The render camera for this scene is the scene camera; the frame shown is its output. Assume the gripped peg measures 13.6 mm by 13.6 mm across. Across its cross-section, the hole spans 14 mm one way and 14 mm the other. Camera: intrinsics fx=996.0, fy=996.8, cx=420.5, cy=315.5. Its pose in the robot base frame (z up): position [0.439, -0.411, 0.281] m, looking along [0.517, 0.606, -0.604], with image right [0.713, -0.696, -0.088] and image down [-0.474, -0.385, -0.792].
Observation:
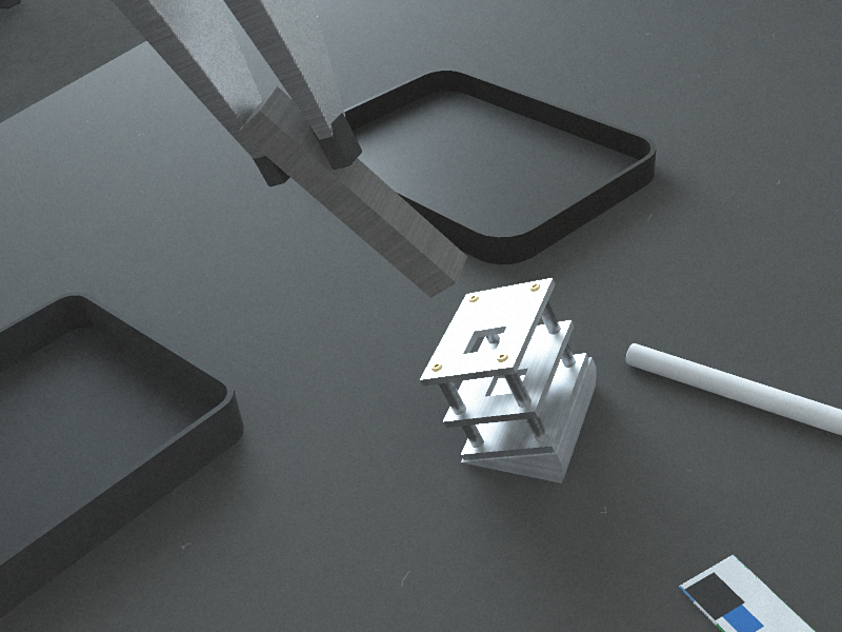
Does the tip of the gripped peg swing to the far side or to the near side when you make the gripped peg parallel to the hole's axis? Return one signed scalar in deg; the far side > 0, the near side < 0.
5
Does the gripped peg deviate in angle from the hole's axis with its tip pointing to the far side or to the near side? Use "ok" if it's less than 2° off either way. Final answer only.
near side
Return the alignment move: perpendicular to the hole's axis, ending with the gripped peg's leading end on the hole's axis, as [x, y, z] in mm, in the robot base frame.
[2.1, 0.8, 0.1]
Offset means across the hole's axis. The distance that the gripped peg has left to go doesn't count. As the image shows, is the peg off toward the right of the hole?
No
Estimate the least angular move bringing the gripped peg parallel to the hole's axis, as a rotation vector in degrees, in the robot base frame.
[15, 15, -3]
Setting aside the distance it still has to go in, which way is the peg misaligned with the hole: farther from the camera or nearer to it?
Nearer
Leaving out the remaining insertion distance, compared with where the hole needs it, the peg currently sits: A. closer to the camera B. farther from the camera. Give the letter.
A
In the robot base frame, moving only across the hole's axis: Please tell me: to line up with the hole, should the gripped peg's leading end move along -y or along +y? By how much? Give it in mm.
+y, 0.8 mm
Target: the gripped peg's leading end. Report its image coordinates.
(449, 277)
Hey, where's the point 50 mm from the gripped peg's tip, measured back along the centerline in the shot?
(341, 183)
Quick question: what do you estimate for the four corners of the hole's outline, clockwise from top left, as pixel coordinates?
(474, 331), (507, 325), (496, 349), (462, 354)
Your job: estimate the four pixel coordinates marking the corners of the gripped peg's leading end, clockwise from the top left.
(442, 271), (467, 256), (456, 282), (430, 298)
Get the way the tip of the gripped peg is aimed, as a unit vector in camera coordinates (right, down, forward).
[0.72, 0.61, 0.33]
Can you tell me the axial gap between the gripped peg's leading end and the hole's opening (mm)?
29.8 mm
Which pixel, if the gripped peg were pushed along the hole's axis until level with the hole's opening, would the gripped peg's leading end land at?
(482, 343)
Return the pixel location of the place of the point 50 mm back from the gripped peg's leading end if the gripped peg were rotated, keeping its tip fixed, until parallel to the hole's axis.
(386, 153)
